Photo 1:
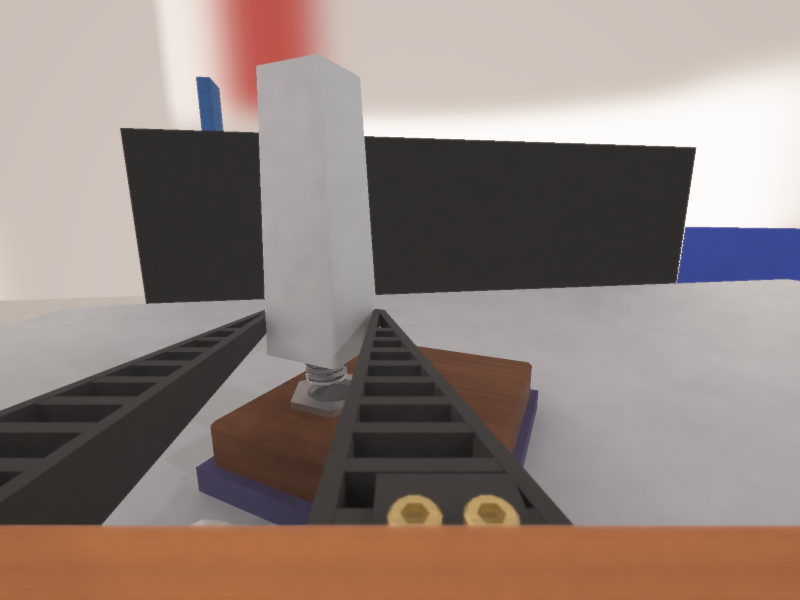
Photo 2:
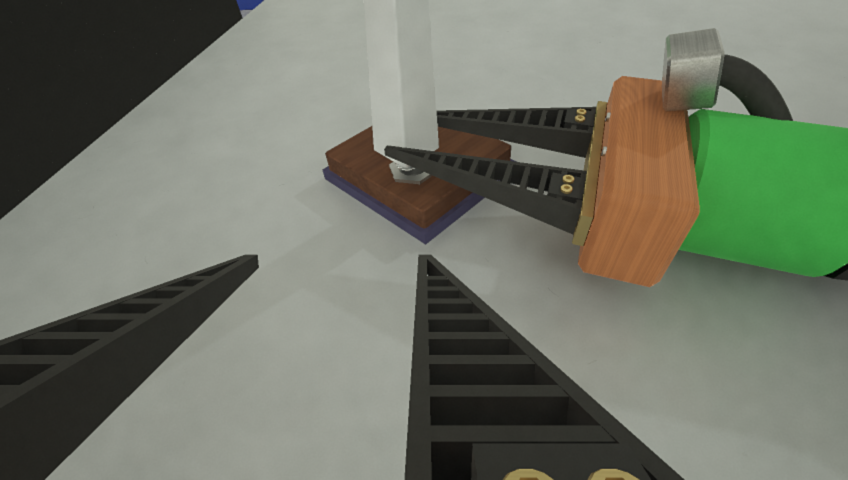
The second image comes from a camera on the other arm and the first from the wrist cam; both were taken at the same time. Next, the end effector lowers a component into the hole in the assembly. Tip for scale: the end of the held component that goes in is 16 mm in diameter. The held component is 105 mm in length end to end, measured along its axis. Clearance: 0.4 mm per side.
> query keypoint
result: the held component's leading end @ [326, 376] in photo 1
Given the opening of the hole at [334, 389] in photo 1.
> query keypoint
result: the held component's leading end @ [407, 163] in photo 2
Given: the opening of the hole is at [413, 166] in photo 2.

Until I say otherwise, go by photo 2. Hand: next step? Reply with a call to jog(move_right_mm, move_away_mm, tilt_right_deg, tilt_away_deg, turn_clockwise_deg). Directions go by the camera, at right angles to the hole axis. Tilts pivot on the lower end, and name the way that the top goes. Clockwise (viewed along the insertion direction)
jog(3.5, 1.8, -3, 1, 0)
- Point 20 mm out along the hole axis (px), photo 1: [332, 339]
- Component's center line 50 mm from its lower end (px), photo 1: [319, 247]
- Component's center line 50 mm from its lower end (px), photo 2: [402, 93]
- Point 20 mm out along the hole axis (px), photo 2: [410, 141]
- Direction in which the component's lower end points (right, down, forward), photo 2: [0.03, 0.69, 0.73]
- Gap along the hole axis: 4.1 mm
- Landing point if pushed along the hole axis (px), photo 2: [408, 168]
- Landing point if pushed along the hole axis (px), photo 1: [327, 386]
